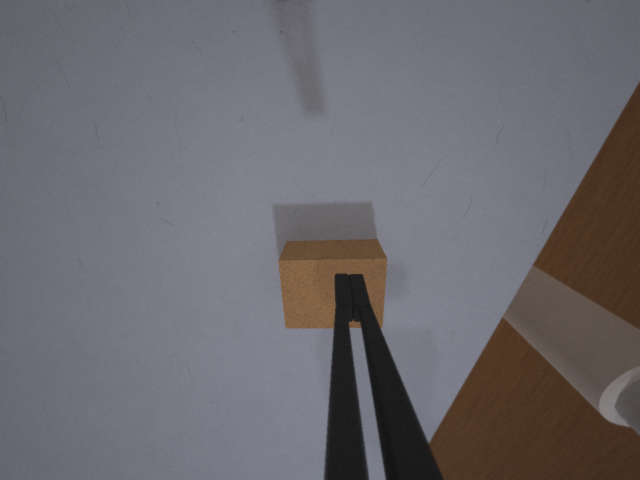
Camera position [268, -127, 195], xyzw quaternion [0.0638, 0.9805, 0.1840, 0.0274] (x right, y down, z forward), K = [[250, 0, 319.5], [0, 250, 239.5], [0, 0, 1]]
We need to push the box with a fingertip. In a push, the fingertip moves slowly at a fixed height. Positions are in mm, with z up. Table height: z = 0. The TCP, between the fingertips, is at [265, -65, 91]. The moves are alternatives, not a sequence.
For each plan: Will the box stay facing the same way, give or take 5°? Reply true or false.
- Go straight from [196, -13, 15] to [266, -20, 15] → true
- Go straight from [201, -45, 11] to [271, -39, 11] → false
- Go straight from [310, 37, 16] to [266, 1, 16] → false
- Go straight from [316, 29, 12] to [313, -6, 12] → false
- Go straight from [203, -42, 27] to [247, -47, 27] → false
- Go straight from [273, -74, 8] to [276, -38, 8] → true
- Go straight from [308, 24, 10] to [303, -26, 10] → false
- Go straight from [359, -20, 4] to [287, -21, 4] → true
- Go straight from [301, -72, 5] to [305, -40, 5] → false
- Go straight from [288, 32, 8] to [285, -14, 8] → false
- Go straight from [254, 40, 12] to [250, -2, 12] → false
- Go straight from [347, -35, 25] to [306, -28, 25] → true
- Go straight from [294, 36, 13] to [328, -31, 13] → false
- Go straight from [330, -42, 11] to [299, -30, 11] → true
